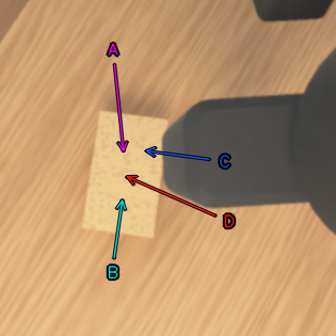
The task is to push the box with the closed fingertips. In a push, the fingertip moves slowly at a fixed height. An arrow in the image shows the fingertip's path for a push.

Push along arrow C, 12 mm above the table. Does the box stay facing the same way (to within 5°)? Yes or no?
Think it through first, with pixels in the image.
The push goes from (209, 159) to (146, 150).
In the image, it goes mostly left.
The center of mass is at (125, 175).
The push's line passes above the center of mass.
Pushing left, above the center of mass, turns it counterclockwise.
Answer: No
